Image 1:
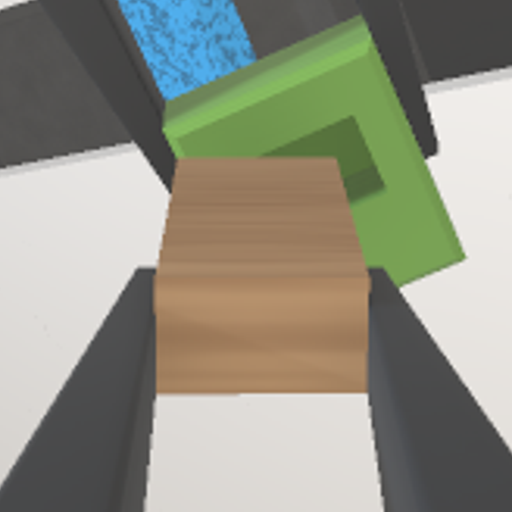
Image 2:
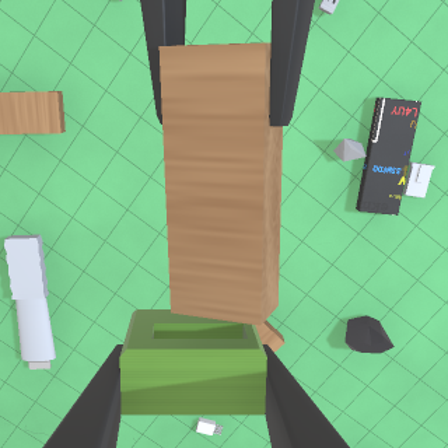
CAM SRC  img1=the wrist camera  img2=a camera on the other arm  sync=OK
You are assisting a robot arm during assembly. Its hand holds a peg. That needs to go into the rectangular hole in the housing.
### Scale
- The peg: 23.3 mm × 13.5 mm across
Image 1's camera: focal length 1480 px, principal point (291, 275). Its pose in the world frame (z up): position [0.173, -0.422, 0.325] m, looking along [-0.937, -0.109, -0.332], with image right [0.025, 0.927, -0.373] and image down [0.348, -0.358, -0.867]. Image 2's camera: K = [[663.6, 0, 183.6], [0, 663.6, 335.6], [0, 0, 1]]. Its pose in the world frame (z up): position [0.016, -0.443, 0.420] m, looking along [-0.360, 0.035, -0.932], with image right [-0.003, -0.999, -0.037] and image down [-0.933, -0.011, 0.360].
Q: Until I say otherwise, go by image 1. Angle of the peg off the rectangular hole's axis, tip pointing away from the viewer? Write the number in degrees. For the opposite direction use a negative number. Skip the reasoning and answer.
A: 7
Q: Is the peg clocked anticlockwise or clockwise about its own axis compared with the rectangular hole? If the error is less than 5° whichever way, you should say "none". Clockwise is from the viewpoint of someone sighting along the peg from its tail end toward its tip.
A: clockwise
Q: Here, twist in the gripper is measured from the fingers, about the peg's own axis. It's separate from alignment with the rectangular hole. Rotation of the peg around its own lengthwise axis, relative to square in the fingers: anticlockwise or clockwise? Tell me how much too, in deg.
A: 0°
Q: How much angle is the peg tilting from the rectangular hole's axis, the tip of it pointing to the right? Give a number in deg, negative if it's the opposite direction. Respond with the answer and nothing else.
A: 0
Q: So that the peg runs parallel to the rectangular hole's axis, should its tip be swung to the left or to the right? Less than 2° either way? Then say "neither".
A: neither
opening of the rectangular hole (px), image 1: (299, 184)
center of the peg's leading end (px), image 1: (256, 201)
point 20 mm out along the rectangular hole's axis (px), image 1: (307, 234)
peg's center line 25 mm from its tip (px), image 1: (258, 248)
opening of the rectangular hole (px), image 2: (199, 330)
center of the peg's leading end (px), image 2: (224, 309)
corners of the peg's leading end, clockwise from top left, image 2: (170, 312), (192, 294), (278, 305), (260, 325)
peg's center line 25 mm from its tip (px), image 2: (224, 209)
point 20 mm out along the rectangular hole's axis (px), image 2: (199, 252)
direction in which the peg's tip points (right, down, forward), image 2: [0.03, 0.91, 0.41]
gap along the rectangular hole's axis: 6.4 mm
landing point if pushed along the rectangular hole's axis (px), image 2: (224, 333)
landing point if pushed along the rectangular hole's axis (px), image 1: (255, 186)
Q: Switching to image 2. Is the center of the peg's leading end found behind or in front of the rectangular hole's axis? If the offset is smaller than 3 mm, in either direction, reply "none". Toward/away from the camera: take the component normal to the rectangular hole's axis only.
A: none
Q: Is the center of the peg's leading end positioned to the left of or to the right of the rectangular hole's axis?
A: right
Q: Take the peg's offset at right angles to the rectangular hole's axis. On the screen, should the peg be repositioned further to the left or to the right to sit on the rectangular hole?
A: It should be repositioned further to the left.
